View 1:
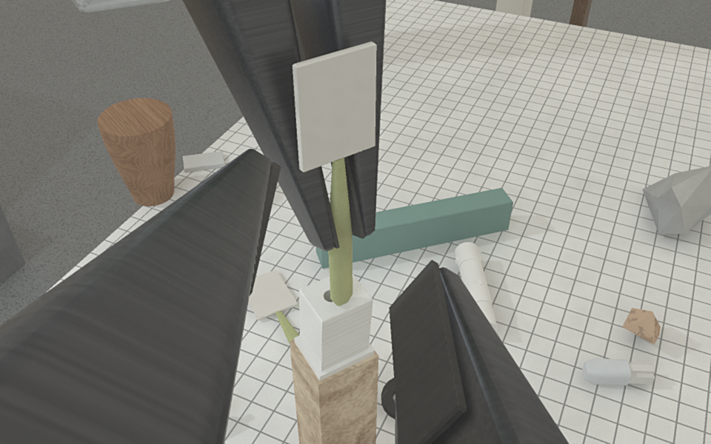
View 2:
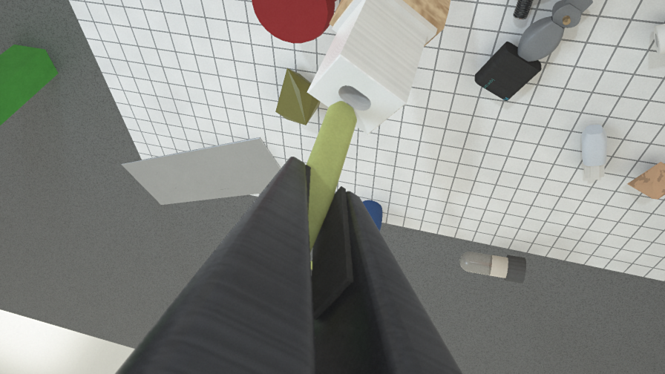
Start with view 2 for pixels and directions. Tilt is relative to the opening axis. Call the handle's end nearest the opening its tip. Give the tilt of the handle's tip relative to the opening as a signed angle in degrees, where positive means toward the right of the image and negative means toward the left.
-2.4°
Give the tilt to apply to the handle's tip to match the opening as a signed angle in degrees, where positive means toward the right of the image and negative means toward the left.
+2.4°
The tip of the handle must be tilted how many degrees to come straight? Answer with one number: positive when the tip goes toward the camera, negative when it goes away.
+5.6°
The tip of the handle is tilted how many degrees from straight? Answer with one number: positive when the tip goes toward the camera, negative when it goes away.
-5.6°
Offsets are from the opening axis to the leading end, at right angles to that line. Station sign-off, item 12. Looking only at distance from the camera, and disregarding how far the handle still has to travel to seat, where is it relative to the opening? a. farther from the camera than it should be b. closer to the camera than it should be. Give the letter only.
a
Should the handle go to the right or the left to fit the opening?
It should go to the right.
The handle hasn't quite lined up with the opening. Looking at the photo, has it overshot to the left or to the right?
It has overshot to the left.
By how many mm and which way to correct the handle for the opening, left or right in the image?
1.7 mm right
